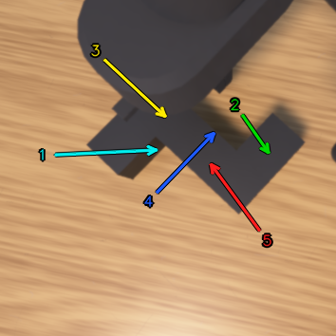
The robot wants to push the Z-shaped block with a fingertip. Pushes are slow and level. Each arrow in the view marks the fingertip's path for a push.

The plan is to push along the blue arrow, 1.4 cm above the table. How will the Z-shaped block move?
It slides along with almost no turn.
